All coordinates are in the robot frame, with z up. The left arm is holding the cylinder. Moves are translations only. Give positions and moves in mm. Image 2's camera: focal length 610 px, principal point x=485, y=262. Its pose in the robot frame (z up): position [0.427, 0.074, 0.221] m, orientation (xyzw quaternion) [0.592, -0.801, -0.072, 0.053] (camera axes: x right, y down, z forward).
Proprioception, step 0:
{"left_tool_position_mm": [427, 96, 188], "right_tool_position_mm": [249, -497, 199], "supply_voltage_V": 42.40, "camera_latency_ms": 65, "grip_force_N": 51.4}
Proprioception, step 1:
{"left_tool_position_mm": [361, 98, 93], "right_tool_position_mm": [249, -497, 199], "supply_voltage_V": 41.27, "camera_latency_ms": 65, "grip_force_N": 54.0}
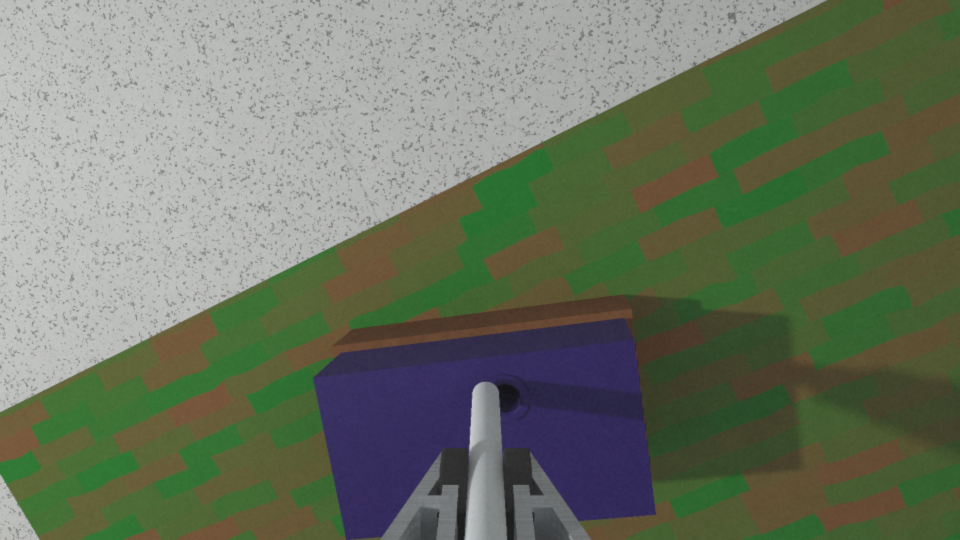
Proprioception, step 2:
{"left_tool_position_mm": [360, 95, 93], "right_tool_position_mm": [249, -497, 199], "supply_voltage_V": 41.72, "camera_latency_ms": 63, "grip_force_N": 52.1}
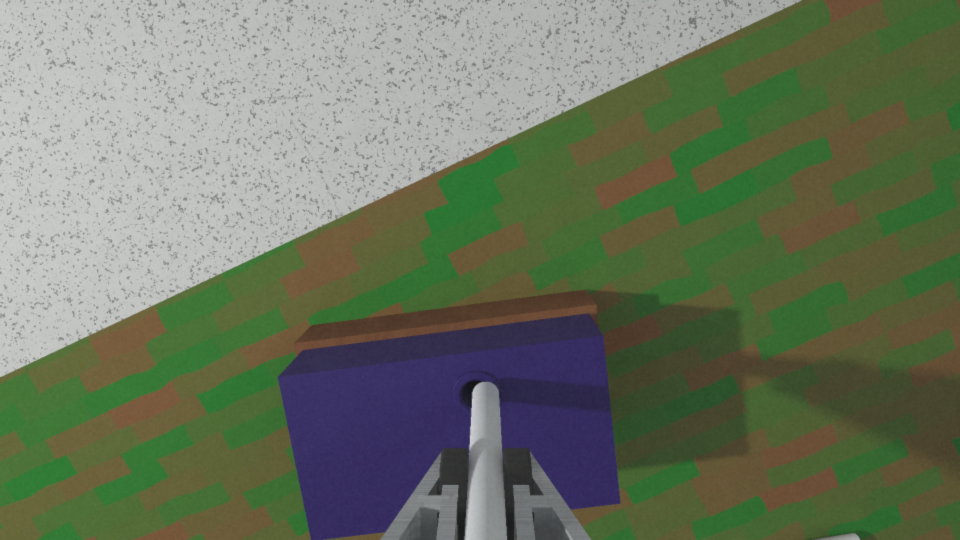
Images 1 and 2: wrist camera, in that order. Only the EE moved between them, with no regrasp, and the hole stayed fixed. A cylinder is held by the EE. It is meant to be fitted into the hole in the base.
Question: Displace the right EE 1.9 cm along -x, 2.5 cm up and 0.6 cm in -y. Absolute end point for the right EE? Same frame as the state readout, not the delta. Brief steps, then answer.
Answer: Now at [249, -497, 199]
Move by [-19, -6, 25]
x: 249 - 19 = 230
y: -497 - 6 = -503
z: 199 + 25 = 224
Answer: [230, -503, 224]
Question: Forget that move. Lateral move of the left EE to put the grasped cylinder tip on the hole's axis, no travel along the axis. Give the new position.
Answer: [359, 98, 93]
